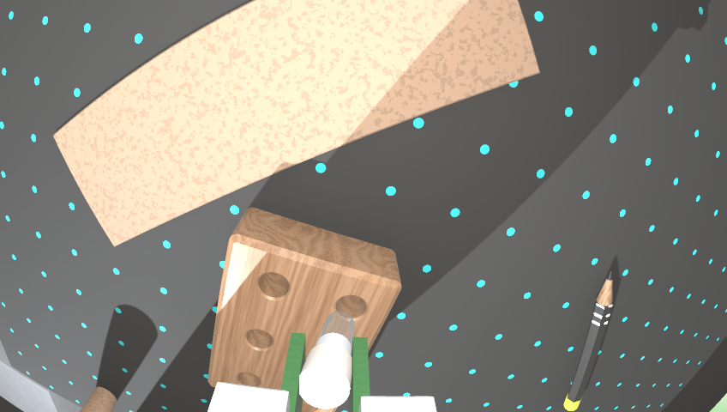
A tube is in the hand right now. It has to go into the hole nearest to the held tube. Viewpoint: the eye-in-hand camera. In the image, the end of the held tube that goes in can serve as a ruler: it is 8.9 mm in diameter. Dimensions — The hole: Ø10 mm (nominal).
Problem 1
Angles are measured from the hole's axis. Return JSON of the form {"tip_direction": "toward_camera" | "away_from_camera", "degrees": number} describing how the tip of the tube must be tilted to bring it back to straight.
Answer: {"tip_direction": "toward_camera", "degrees": 22}

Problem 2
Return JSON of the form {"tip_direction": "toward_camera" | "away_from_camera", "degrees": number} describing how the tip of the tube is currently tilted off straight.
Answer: {"tip_direction": "away_from_camera", "degrees": 22}

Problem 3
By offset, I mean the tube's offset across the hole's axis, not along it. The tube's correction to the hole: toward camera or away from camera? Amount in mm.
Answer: Away from camera, 3.6 mm.

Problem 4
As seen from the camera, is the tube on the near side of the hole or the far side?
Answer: near

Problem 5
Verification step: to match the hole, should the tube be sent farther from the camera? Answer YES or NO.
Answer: YES

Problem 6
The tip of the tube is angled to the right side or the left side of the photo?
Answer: It is angled to the right side.

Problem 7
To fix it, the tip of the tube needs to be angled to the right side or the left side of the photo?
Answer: It needs to be angled to the left side.

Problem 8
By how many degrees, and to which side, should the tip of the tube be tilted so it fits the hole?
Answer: 4° to the left

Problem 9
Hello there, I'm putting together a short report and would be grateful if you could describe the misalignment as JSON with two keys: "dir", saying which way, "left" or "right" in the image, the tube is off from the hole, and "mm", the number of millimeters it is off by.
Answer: {"dir": "left", "mm": 3.2}
